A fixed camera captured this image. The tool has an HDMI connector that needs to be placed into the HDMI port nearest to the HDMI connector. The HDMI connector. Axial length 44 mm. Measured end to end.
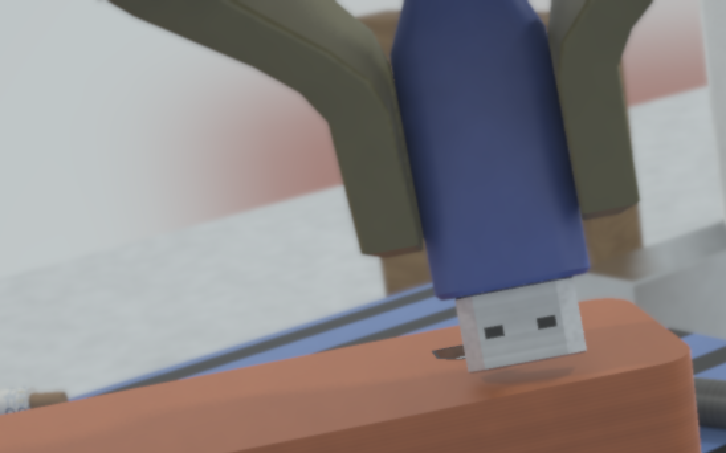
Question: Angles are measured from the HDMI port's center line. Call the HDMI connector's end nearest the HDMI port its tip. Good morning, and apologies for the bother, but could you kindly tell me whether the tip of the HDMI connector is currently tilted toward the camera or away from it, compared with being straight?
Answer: Toward
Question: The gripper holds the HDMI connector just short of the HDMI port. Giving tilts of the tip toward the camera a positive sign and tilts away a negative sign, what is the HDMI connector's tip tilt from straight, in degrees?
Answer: +16.1°
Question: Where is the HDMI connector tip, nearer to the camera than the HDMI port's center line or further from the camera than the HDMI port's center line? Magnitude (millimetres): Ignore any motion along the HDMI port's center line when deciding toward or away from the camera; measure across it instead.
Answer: Nearer, 14.7 mm
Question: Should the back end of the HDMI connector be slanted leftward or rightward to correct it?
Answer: It should be slanted rightward.
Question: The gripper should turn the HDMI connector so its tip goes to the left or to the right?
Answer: So the tip goes to the left.
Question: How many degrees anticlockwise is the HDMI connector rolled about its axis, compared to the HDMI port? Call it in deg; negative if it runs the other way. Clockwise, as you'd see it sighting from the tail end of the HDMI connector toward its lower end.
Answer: -13.8
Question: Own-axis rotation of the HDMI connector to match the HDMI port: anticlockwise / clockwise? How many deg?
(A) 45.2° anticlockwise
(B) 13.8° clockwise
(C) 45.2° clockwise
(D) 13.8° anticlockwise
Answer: D
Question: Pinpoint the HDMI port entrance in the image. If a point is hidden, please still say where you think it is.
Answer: (495, 345)
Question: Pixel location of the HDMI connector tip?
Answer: (527, 363)
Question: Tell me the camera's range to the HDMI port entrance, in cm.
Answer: 21.8 cm
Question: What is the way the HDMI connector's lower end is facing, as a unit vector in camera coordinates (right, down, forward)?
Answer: [0.18, 0.98, 0.04]
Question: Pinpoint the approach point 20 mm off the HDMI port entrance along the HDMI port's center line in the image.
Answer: (473, 188)
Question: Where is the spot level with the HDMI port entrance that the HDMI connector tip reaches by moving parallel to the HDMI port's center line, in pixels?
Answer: (529, 377)
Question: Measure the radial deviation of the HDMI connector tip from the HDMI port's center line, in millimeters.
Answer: 15.1 mm
